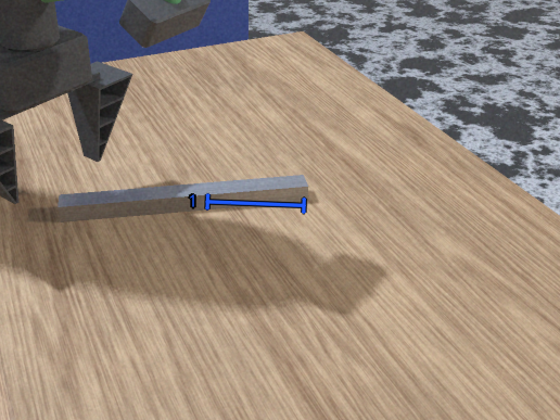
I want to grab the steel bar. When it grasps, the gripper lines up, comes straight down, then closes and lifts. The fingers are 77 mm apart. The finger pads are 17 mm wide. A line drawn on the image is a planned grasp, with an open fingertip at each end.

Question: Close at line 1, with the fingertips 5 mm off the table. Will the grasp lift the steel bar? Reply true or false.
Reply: false
